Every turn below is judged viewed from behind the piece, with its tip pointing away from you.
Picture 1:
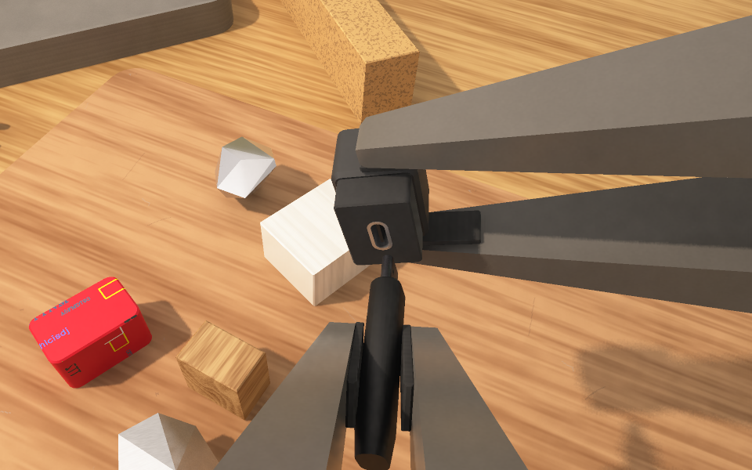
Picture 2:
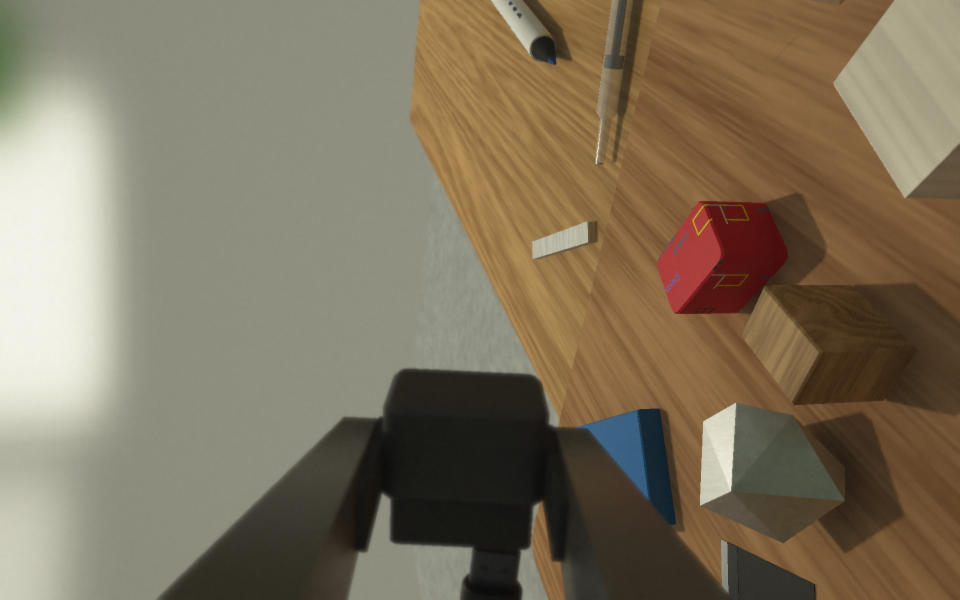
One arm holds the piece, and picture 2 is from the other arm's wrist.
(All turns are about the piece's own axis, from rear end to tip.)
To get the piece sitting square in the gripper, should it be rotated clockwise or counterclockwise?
clockwise

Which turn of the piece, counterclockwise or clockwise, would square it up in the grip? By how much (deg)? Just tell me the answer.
clockwise, 14°

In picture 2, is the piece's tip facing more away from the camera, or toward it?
toward
